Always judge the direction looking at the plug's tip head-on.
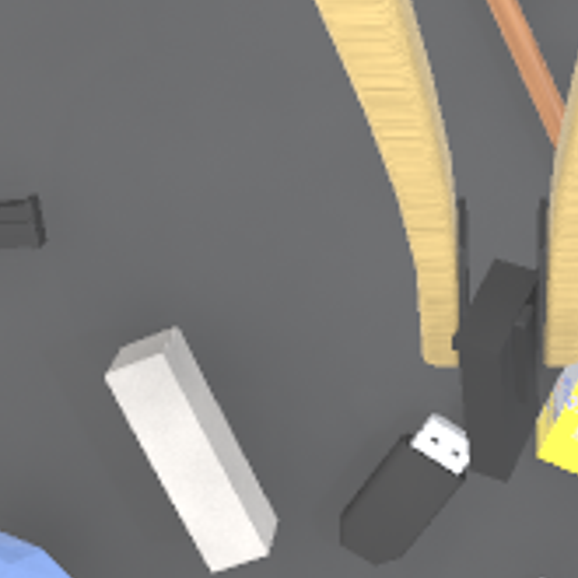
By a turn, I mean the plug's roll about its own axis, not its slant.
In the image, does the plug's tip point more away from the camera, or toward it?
away
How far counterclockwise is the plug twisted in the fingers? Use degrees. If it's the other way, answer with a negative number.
22
